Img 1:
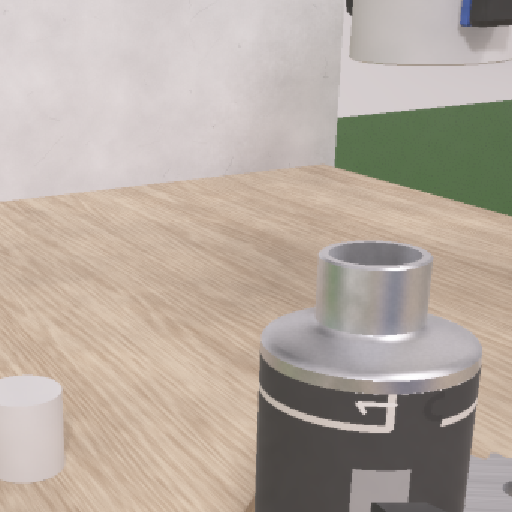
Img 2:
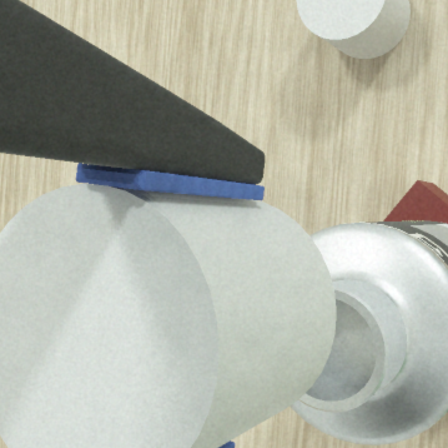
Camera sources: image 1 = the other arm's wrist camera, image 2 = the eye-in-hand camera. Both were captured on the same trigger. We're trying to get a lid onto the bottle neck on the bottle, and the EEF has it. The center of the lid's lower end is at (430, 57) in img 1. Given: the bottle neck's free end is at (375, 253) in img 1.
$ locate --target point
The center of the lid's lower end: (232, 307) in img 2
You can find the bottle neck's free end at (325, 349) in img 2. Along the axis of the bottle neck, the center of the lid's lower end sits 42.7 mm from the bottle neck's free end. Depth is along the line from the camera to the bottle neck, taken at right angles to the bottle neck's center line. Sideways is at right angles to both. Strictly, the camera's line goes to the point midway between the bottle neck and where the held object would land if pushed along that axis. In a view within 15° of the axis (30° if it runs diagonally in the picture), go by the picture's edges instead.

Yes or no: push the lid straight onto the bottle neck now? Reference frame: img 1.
No. Shift the lid 0.008 m to the left and 0.011 m away from the viewer. Then push it straight on.
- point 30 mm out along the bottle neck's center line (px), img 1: (385, 116)
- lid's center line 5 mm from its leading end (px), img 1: (433, 30)
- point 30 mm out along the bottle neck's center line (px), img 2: (260, 381)
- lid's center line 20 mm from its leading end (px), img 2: (150, 324)
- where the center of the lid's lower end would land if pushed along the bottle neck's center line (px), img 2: (334, 281)
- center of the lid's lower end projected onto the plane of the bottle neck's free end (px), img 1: (411, 268)
